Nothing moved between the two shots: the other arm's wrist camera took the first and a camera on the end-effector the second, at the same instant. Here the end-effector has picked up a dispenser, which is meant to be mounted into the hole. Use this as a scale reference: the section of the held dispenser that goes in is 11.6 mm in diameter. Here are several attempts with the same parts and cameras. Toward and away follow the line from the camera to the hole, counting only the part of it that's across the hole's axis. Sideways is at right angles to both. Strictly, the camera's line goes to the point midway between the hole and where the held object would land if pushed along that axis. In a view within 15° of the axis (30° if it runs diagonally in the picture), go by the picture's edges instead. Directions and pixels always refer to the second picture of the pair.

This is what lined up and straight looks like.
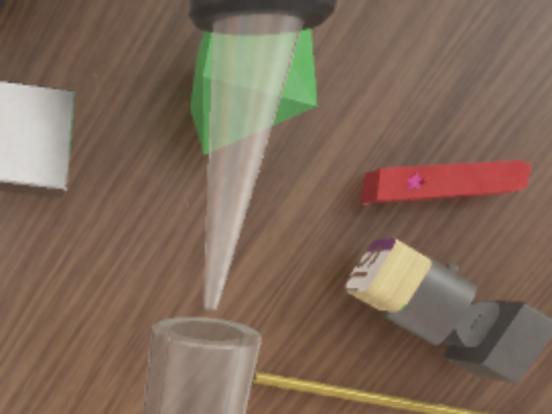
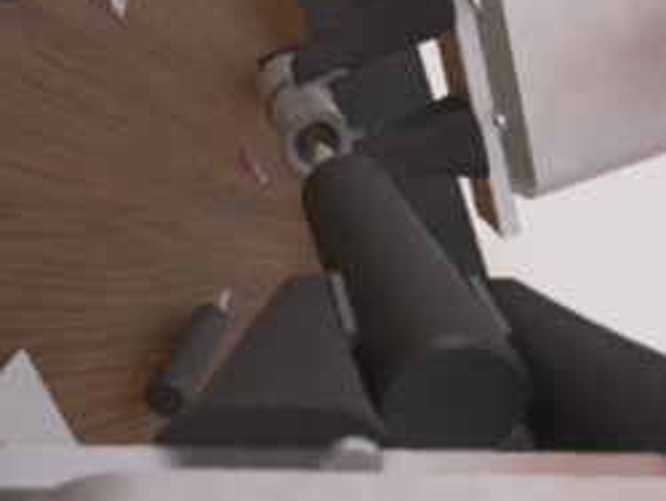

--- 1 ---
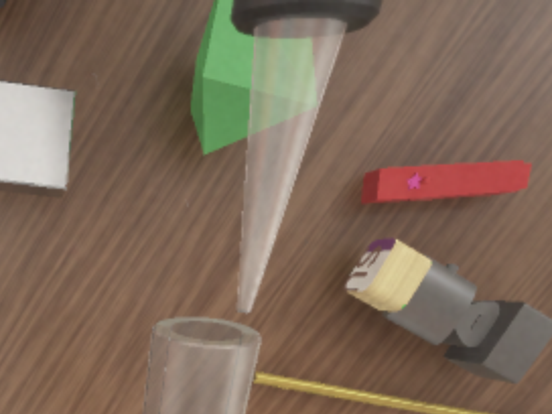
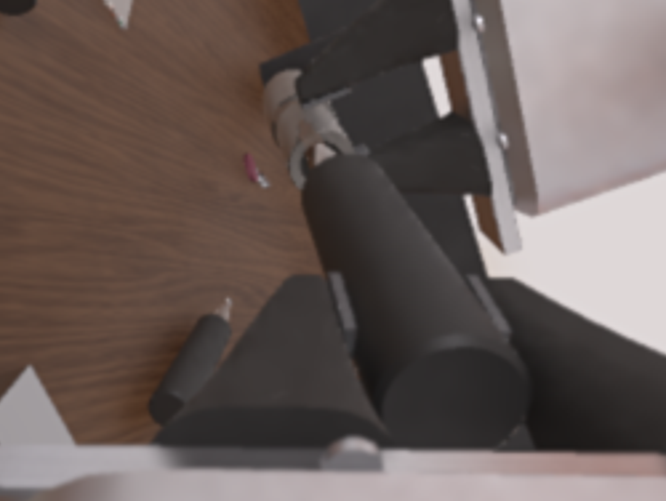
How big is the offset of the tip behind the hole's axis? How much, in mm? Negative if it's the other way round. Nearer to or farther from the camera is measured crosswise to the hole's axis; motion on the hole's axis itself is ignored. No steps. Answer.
-5.5
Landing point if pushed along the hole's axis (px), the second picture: [317, 144]

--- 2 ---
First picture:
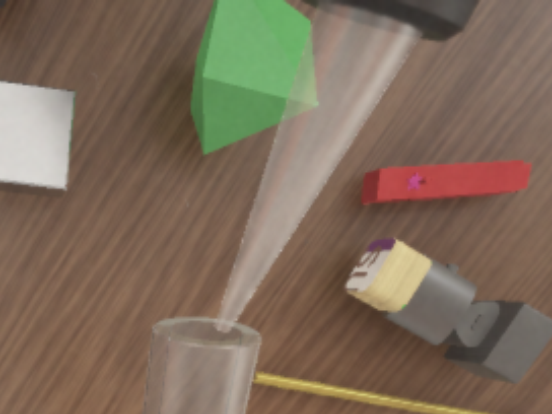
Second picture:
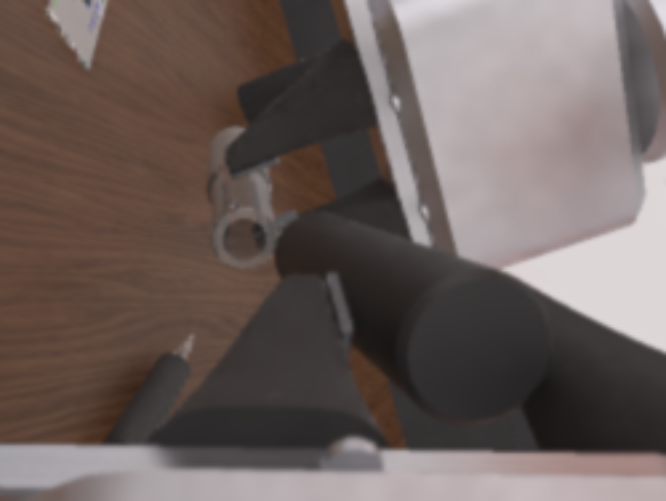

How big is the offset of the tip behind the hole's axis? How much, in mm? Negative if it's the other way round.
-1.0
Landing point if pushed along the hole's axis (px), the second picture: [280, 229]

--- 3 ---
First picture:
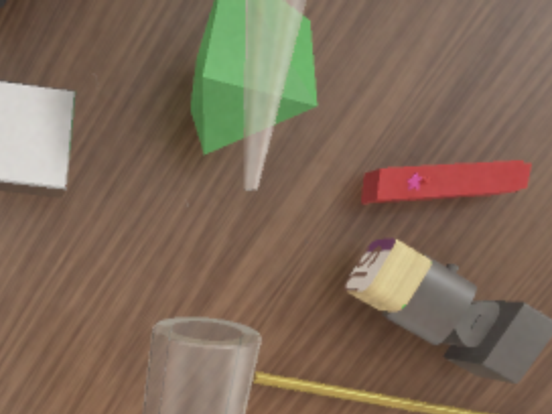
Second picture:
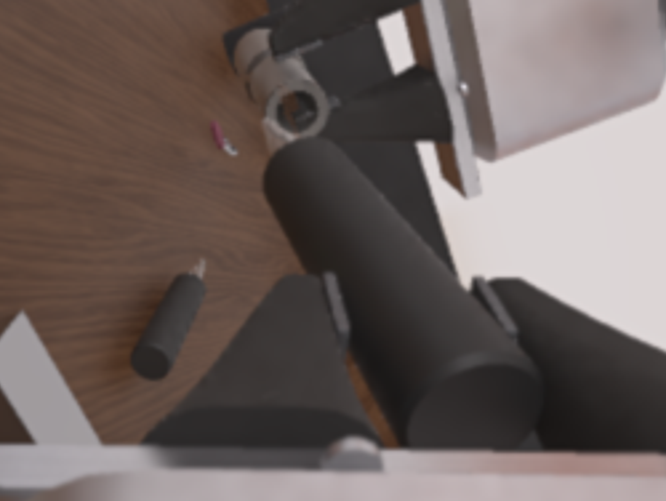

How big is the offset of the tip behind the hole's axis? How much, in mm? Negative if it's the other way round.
-8.2
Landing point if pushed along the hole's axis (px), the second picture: [256, 103]
